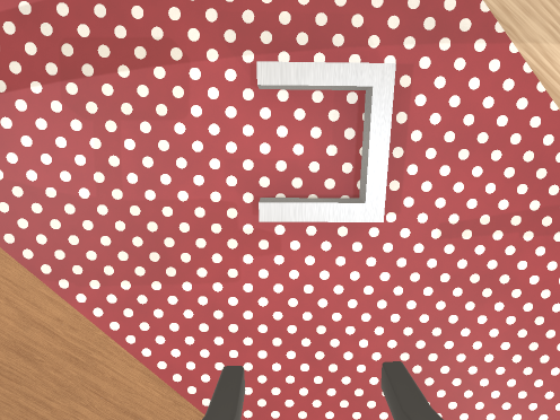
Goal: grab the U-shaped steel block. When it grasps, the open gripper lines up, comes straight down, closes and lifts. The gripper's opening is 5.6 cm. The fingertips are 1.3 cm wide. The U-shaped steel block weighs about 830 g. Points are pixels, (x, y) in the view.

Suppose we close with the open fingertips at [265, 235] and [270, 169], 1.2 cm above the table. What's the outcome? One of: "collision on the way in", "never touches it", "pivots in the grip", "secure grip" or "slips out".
pivots in the grip
